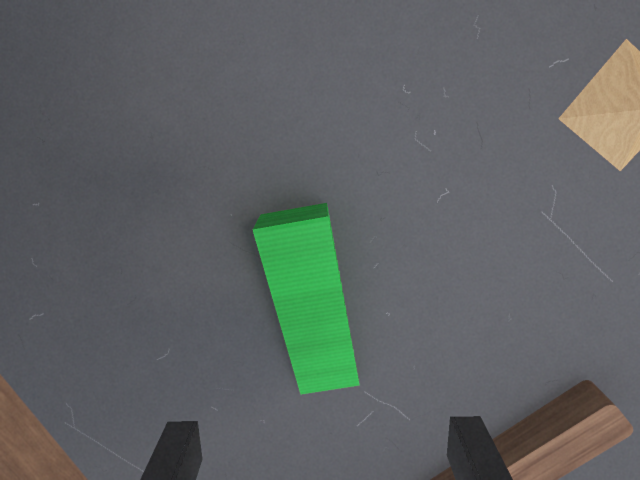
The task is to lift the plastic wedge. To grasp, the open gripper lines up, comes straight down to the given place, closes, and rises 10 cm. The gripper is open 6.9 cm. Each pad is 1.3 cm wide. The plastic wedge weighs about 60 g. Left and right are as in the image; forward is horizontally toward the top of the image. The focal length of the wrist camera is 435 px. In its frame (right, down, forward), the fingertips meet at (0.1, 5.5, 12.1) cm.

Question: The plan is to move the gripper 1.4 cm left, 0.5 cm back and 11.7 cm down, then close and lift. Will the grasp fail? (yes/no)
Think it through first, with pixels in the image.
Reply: Open fingertips: (230, 287) and (358, 284)
Their height above the table: 1.1 cm
Way in: clear.
The fingers overlap it by 1.1 cm from their tips.
Width at the pads: 3.7 cm
Once gripped, the pads press on it about 5° from head-on.
Weight: about 60 g
Center of mass: (307, 286), 0.1 cm horizontally from the middle of where it's gripped
The pads can hold that.
Answer: no

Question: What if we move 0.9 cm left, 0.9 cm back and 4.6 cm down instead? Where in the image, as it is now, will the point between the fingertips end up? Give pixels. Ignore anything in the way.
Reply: (300, 368)

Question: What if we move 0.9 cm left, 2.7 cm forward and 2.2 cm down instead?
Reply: (293, 313)

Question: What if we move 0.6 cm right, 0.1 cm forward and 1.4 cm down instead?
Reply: (343, 401)

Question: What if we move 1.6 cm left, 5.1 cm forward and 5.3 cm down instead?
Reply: (277, 213)

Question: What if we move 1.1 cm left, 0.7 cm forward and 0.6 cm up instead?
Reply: (281, 434)

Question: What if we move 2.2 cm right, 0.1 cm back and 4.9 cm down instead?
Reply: (378, 346)

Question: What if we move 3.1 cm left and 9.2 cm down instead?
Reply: (256, 296)
